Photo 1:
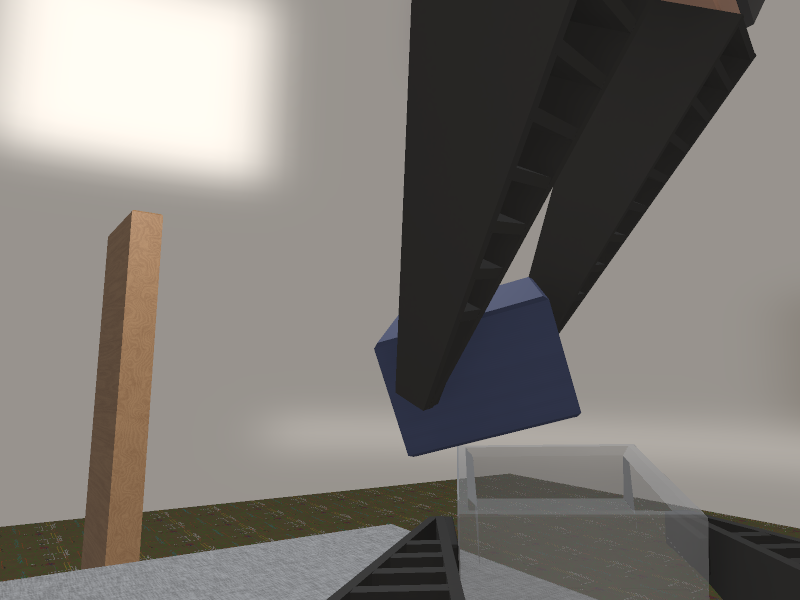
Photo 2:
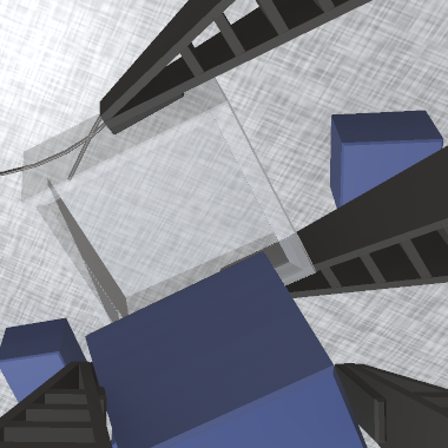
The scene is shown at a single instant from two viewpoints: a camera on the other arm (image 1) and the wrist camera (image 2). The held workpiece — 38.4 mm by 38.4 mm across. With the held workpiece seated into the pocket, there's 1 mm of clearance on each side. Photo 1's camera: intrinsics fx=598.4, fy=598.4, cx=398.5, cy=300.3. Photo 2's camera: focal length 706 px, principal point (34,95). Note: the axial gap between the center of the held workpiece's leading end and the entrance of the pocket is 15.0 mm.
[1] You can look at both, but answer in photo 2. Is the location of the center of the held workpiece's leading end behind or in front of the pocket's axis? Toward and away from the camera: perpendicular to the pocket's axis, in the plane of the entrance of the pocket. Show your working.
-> Photo 2: leading end at (201,340), pocket at (171,238)
Photo 1: leading end at (491,409), pocket at (559,473)
Let g be the gap along the axis, d the offset away from photo 2's camera, and s the offset to the right in photo 2
s ≈ 0.2 mm
In photo 2 it looks 21.6 mm out along the axis: 0.59 g + 0.81 d = 21.6
In photo 1 it looks 14.5 mm out along the axis: 0.95 g + 0.02 d - 0.32 s = 14.5
Solving: g = 15.0 mm, d = 15.7 mm
Final answer: Behind

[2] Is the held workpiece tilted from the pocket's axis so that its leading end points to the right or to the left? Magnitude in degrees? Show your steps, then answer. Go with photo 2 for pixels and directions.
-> Leading end at (201,340)
20 mm back along its center line: (241,429)
If it were straight, that would be at (223,418)
The difference has a component of 15.0 px to the right
At about 5.46 px/mm, that's 15.0 / 5.46 = 2.7 mm
Its tail end leans asin(2.7 / 20) = 8° that way, so its leading end points to the left
Final answer: Left, 8°

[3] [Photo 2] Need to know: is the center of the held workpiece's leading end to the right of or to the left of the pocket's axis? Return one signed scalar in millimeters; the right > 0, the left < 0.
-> 0.2

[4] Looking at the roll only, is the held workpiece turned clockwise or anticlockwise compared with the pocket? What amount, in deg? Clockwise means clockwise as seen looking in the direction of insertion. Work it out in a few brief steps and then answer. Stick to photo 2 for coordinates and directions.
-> Across its leading end, its midline runs from (123,377) to (281,303)
Matched to the pocket, that would run from (124,379) to (280,301)
So it's rolled about 3° clockwise
Final answer: Clockwise, 3°

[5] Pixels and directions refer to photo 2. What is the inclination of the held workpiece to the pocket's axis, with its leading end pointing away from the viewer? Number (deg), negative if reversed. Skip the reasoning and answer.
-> -13

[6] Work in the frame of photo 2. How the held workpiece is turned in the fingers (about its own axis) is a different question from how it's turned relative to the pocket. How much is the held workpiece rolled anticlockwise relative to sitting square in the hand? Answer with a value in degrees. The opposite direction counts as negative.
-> 26
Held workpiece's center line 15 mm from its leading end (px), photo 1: (474,352)
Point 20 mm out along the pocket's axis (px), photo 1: (557,391)
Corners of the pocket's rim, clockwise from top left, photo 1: (472,449), (622,448), (677,506), (477,506)
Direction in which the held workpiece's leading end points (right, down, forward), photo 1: [0.30, 0.95, 0.10]
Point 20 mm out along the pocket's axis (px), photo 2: (188,298)
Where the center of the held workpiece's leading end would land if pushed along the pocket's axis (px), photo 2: (188,293)
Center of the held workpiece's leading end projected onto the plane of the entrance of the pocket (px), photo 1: (493,469)
